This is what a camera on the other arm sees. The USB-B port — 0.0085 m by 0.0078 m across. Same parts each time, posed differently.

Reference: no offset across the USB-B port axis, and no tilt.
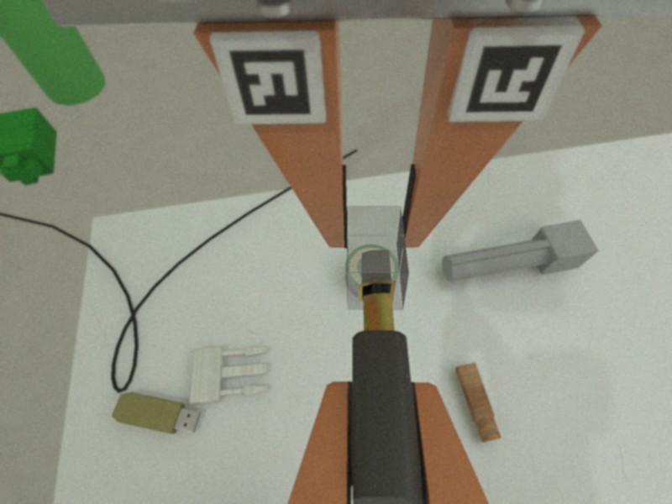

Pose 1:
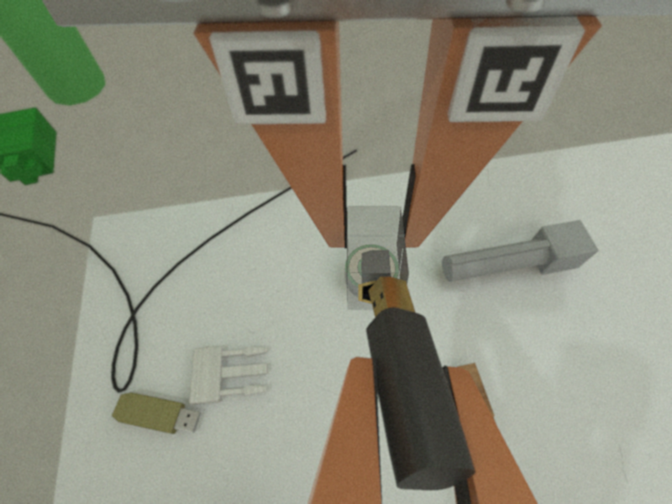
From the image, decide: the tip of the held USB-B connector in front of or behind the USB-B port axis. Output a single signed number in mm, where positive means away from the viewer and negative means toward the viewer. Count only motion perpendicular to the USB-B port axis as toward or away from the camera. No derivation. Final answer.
-3.7
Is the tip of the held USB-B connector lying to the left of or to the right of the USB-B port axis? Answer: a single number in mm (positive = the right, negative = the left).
2.6
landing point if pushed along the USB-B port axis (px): (385, 283)
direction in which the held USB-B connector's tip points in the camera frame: [-0.11, -0.68, 0.72]
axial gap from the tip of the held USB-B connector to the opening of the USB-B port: 0.9 mm

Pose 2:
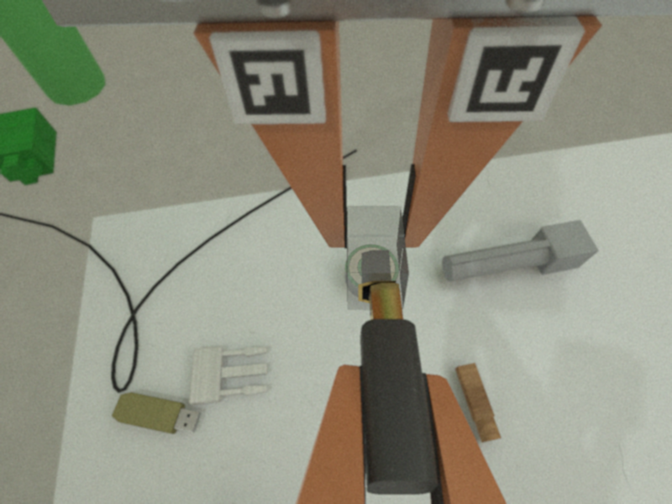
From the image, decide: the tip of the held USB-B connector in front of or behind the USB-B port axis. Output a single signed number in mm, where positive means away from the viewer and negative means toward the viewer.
-1.1
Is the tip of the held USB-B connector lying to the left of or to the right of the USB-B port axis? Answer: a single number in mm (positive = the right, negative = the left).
1.9
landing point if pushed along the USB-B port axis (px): (383, 289)
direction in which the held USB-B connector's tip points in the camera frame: [0.00, -0.74, 0.67]
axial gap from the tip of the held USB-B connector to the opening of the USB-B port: 0.6 mm

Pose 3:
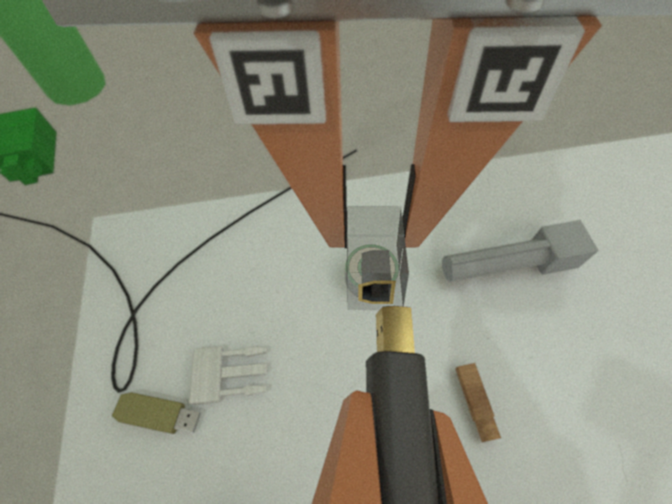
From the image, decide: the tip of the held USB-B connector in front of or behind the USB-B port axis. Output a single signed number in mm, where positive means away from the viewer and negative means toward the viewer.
-0.5
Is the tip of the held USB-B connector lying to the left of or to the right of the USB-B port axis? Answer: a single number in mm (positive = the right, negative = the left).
3.9
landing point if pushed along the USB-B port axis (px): (390, 290)
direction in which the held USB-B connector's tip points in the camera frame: [0.01, -0.87, 0.49]
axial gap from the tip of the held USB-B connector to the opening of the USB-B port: 6.5 mm
